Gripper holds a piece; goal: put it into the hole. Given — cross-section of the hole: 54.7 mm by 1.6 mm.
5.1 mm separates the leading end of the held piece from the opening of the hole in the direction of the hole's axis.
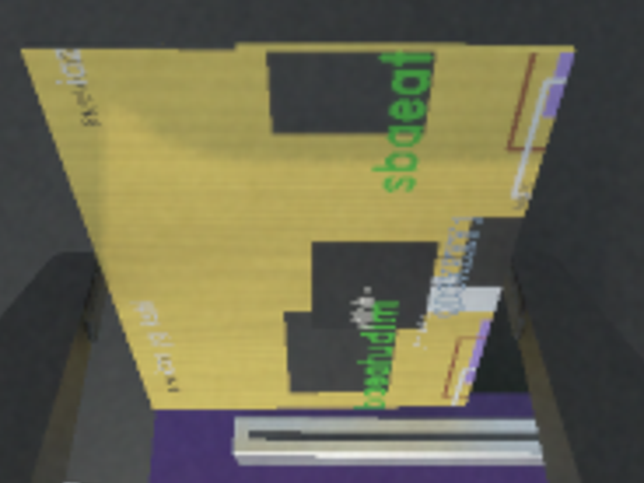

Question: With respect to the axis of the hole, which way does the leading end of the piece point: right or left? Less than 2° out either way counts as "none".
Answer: left
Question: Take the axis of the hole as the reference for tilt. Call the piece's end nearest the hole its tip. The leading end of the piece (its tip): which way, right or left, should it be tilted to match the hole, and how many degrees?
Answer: Right, 5°
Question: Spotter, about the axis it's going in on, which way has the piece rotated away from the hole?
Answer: Counterclockwise
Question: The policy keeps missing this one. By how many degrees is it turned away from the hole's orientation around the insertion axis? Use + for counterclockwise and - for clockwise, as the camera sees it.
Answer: 3°
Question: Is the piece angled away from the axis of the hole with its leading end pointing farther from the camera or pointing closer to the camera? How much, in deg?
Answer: closer, 6°
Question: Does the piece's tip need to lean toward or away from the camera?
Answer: It needs to lean away from the camera.
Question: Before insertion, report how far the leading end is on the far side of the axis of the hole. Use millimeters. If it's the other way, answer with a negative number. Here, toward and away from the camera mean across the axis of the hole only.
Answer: 6.4
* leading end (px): [310, 406]
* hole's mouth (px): [402, 436]
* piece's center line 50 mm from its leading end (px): [306, 248]
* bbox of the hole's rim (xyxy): [252, 431, 554, 441]
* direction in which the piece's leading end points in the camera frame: [-0.04, 0.47, 0.88]
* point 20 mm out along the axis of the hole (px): [402, 401]
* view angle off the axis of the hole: 16°
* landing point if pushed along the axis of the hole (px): [313, 414]
